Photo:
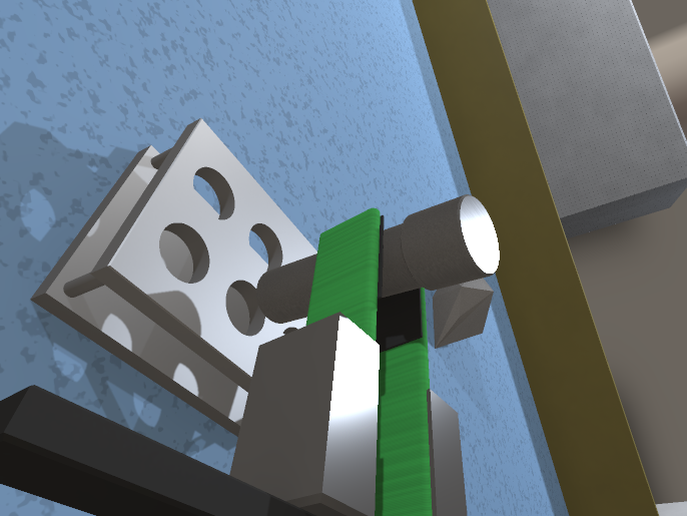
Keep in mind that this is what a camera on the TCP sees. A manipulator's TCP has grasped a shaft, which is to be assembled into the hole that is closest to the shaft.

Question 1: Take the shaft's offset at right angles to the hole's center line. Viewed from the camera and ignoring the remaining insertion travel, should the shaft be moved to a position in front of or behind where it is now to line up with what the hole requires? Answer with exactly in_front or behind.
behind
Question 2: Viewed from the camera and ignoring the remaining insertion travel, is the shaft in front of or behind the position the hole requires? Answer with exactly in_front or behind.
in_front
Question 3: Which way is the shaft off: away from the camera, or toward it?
toward
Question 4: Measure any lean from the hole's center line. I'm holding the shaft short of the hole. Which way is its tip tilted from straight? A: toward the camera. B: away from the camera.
B
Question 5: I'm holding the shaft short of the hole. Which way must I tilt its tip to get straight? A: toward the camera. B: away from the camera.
A
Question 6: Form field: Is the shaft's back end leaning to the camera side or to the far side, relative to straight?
The back end leans 11° to the camera side.
